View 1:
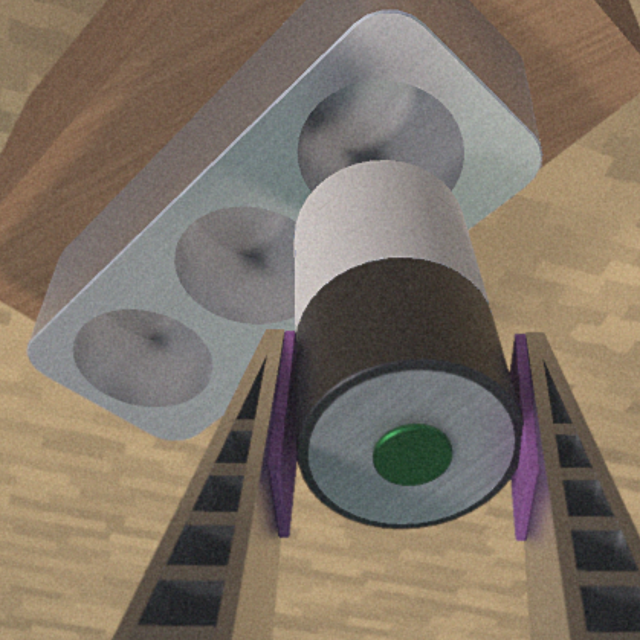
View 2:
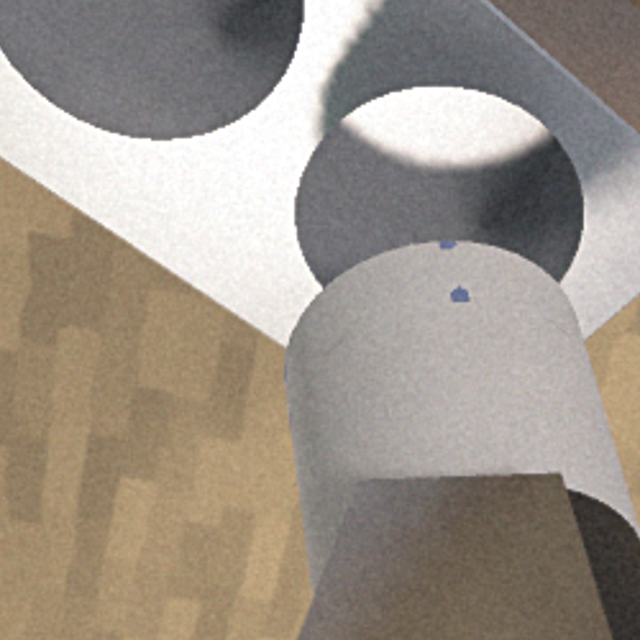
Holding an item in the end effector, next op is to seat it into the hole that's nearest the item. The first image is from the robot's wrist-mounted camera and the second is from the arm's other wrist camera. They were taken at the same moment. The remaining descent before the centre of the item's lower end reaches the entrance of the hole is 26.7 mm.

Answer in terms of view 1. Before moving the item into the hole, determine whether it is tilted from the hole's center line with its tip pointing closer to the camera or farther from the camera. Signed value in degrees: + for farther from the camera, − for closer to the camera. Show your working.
If it were straight, the item would be seen about 37° from end-on
It's seen about 30° from end-on
Its tail end leans 37 - 30 = 7° closer to the camera, so its tip points farther from the camera
Answer: 7

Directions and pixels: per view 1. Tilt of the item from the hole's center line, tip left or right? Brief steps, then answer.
Tip at (380,238)
50 mm back along its center line: (404,403)
If it were straight, that would be at (380,434)
The difference has a component of 24.4 px right
At about 6.47 px/mm, that's 24.4 / 6.47 = 3.8 mm
Its tail end leans asin(3.8 / 50) = 4° that way, so its tip points left
Answer: Left

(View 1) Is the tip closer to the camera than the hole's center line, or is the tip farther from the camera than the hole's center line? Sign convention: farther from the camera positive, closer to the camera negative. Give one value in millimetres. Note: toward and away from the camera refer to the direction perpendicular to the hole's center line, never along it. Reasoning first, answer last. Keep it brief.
View 1: tip at (380,238), hole at (381,156)
View 2: tip at (432,361), hole at (439,221)
Let g be the gap along the axis, d the offset away from view 1's camera, and s the offset to the right in view 1
s ≈ -0.1 mm
In view 1 it looks 15.3 mm out along the axis: 0.54 g + 0.84 d = 15.3
In view 2 it looks -1.0 mm across the axis (right is positive): -1.0 d + 0.04 s = -1.0
Solving: g = 26.8 mm, d = 1.0 mm
Answer: 1.0

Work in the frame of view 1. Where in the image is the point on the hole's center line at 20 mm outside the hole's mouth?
(380,213)

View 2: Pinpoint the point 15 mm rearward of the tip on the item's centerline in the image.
(453,458)

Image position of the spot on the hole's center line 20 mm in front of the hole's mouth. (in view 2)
(441,323)

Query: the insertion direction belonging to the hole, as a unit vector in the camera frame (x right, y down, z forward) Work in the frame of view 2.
[-0.02, -0.76, 0.64]

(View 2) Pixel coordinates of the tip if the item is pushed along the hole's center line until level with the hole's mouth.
(431,221)

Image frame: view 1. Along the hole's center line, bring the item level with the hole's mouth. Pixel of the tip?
(380,161)
